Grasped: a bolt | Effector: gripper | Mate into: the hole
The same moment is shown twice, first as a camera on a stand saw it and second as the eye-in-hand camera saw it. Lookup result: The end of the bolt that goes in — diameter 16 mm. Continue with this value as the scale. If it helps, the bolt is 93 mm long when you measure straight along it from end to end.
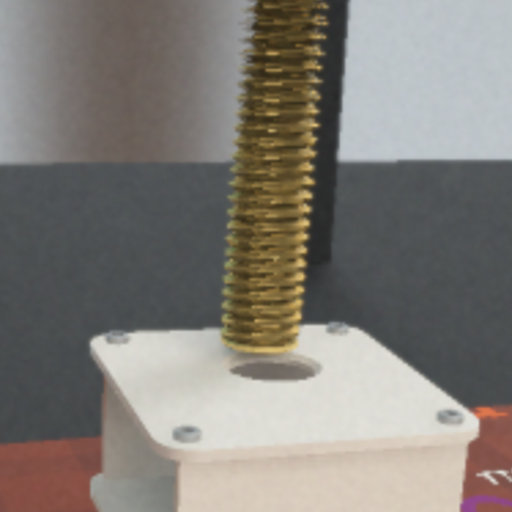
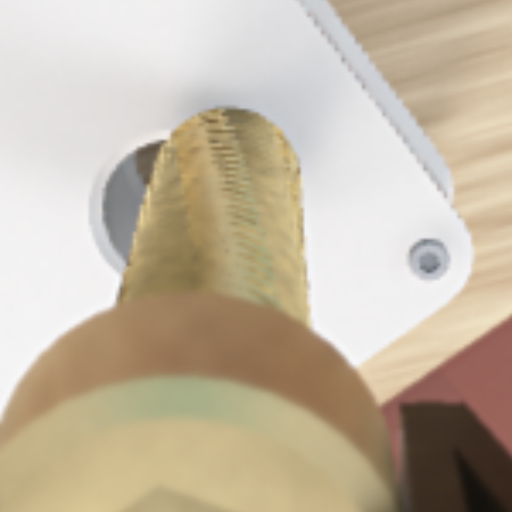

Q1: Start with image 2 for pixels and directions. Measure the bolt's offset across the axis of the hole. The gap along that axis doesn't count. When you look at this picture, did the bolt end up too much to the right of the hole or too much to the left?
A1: right

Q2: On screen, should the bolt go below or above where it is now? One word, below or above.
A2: below

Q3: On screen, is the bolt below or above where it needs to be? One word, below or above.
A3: above

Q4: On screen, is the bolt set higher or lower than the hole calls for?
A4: higher

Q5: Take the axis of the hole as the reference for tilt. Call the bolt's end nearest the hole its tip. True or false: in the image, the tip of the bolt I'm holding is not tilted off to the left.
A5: False

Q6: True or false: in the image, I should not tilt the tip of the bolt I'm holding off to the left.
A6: True
